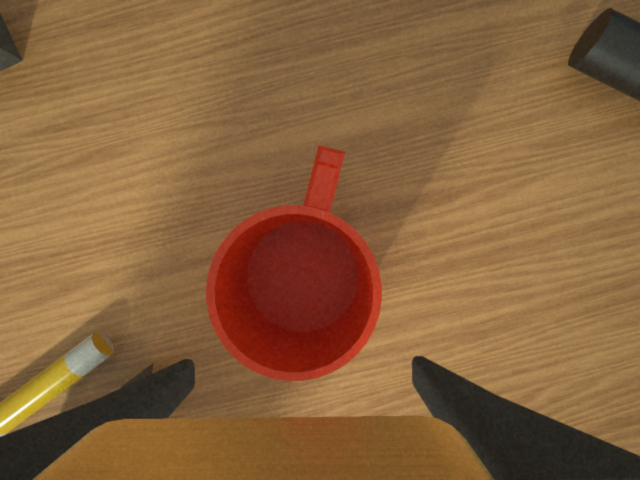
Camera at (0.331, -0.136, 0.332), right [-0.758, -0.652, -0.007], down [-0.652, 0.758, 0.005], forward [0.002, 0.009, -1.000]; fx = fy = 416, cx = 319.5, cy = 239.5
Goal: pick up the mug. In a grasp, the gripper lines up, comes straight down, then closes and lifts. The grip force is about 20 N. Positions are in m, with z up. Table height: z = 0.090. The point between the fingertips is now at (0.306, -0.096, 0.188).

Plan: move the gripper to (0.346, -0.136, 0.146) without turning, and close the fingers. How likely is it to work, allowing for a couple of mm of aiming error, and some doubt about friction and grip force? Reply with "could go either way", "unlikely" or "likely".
could go either way
